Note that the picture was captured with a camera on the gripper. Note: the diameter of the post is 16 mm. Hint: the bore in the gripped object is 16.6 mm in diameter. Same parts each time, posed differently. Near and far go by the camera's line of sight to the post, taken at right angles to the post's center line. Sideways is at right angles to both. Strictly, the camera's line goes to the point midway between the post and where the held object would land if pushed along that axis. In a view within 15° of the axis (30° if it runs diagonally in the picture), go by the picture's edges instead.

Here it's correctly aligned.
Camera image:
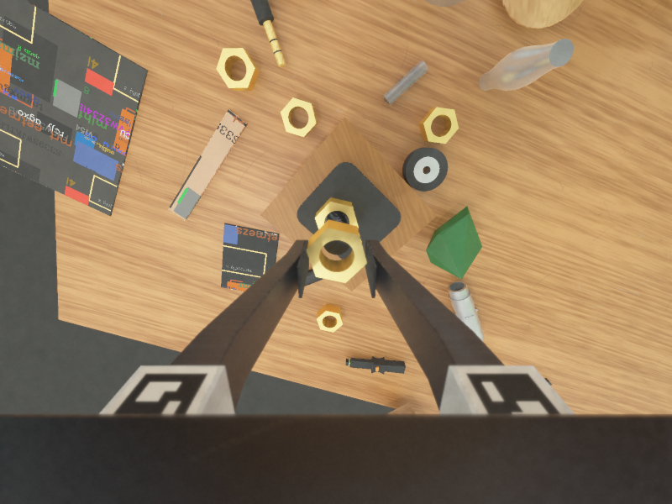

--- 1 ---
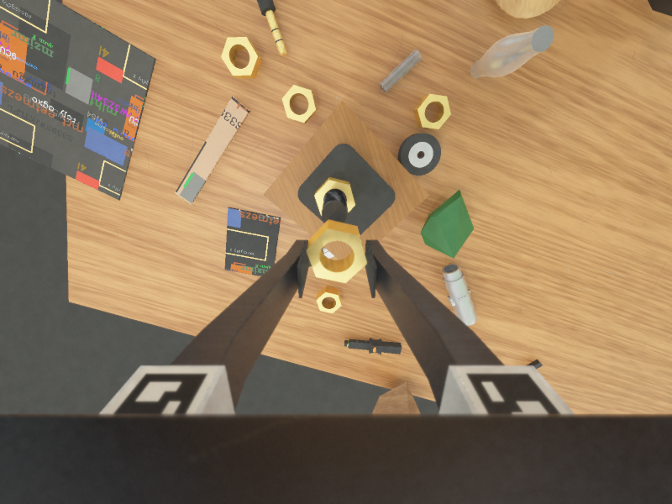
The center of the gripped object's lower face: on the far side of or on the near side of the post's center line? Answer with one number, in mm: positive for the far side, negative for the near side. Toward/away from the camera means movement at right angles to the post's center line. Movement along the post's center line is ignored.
11
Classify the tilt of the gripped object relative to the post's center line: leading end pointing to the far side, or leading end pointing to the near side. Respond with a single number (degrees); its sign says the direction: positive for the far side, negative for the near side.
-1
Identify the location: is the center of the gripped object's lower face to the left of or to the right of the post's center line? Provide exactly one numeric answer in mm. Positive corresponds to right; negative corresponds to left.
1

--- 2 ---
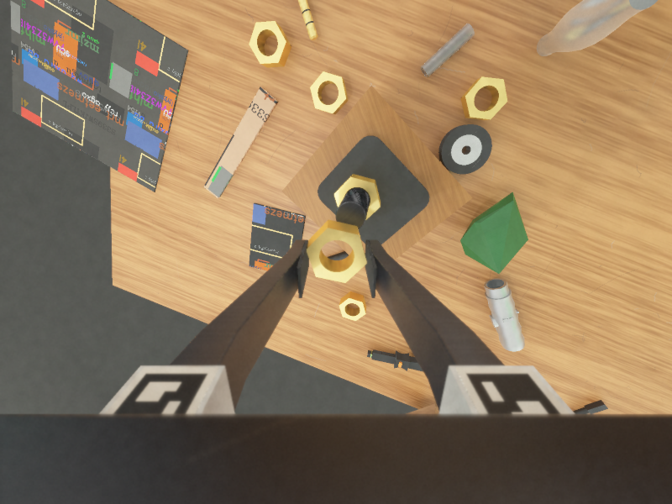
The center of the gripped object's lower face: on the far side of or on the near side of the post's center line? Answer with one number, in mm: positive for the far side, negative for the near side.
17
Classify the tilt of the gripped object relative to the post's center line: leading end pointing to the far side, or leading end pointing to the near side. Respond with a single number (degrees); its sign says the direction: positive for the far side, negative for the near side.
4
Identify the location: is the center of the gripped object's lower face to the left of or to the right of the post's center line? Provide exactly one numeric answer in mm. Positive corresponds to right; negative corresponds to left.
-1

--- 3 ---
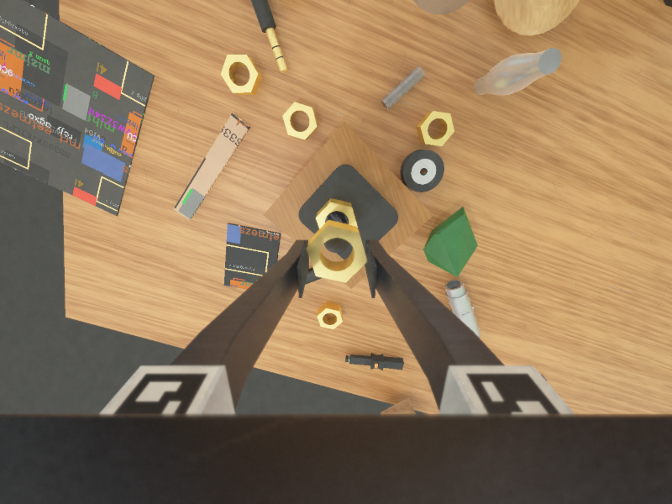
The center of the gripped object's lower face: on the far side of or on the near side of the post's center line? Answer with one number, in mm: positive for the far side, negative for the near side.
-2
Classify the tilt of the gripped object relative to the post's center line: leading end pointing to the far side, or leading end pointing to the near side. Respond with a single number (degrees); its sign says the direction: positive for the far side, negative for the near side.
6
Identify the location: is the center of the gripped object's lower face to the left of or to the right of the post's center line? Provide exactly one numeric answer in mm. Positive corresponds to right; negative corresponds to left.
0

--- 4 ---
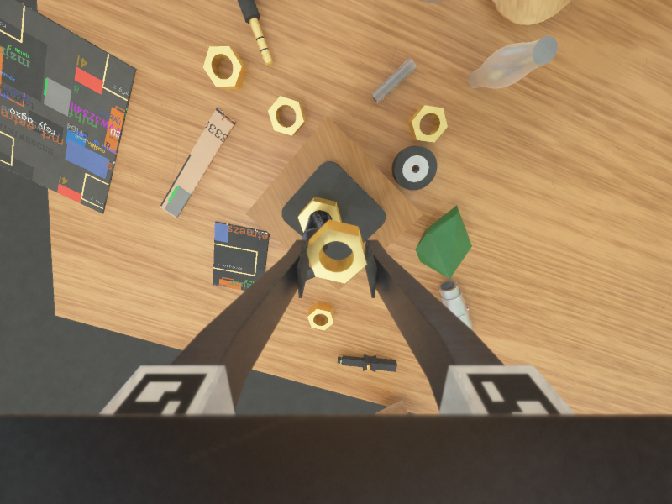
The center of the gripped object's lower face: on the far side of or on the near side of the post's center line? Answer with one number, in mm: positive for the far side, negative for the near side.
-2
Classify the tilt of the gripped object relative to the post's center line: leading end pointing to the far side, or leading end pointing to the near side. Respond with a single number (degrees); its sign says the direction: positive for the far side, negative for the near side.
-2
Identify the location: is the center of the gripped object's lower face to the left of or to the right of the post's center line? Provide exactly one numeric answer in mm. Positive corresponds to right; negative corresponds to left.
12

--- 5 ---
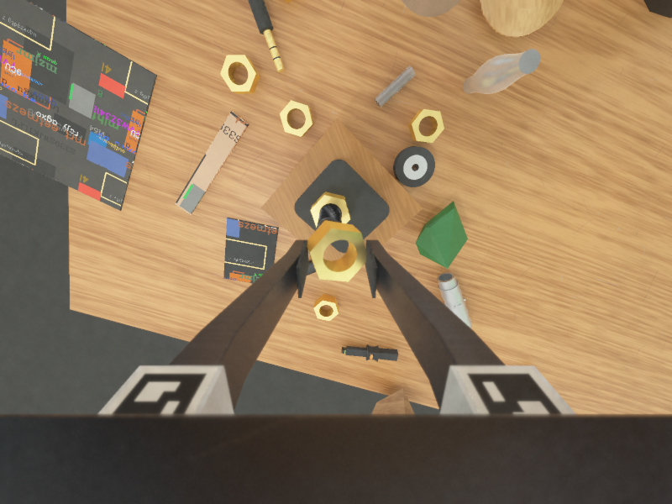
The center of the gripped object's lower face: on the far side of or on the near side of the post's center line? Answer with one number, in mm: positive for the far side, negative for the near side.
0
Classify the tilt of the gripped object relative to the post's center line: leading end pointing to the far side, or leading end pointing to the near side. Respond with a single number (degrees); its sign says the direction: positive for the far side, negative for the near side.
1
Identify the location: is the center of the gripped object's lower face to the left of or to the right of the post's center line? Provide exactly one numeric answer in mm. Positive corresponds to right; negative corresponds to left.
3

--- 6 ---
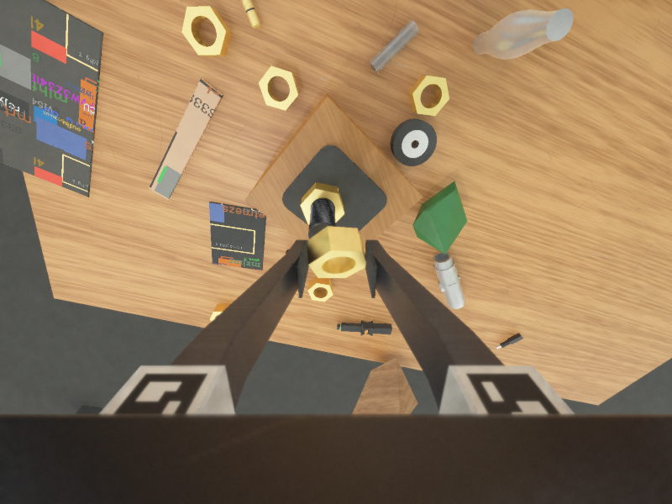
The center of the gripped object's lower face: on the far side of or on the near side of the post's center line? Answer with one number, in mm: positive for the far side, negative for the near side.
-2
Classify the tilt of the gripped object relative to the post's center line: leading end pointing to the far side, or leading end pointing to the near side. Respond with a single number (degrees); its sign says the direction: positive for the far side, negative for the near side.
-25
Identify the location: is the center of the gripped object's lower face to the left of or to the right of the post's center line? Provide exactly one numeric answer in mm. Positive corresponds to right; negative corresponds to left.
7

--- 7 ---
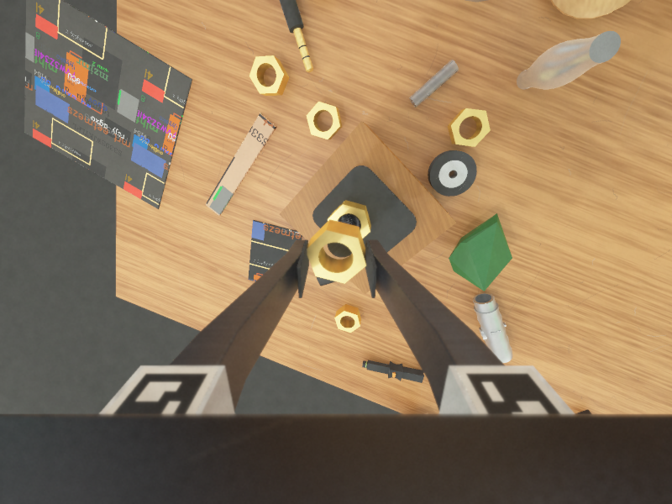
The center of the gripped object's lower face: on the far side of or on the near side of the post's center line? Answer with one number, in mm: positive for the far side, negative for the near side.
-3
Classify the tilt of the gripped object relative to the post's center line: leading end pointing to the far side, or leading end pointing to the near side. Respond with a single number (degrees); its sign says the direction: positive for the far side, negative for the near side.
-3
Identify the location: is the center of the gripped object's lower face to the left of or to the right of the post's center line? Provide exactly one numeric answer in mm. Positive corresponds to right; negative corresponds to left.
-1
